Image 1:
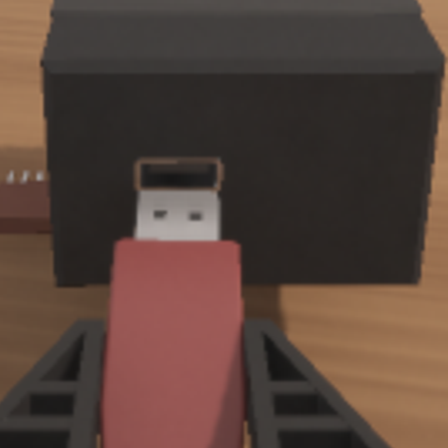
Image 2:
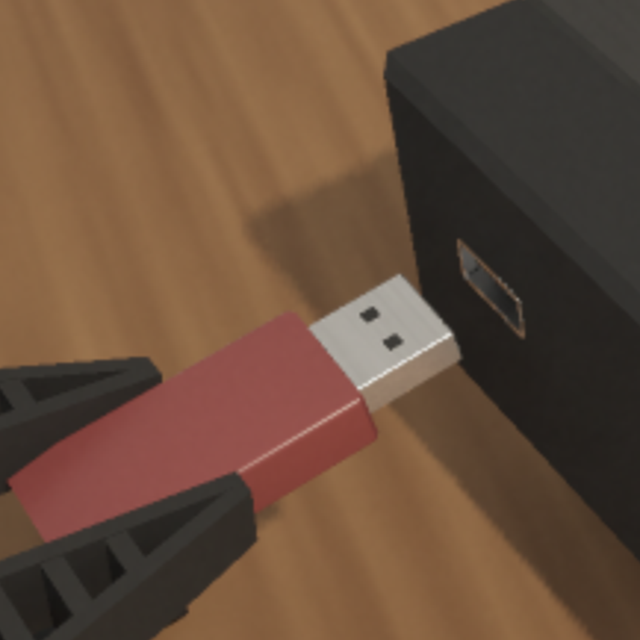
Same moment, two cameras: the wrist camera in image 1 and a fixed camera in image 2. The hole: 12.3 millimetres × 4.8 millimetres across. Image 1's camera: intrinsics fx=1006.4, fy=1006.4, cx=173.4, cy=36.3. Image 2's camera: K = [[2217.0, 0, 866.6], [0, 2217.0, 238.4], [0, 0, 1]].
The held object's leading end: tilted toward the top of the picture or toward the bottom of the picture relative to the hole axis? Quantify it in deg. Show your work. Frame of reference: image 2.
Leading end at (431, 315)
30 mm back along its center line: (186, 460)
If it were straight, that would be at (177, 436)
The difference has a component of 25.1 px toward the bottom of the picture
At about 9.59 px/mm, that's 25.1 / 9.59 = 2.6 mm
Its back end leans asin(2.6 / 30) = 5° that way, so its leading end points toward the top of the picture
Answer: Up, 5°
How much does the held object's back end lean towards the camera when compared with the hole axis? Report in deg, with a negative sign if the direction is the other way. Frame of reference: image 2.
-7
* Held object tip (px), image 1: (178, 201)
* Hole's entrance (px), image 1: (178, 175)
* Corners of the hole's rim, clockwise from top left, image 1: (139, 162), (217, 162), (216, 188), (140, 188)
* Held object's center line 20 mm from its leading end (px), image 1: (175, 299)
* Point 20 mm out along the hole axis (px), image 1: (179, 250)
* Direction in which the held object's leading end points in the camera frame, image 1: [0.02, -0.53, 0.85]
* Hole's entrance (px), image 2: (490, 288)
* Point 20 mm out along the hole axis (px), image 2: (329, 365)
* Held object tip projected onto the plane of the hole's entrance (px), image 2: (490, 287)
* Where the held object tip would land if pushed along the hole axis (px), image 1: (178, 175)
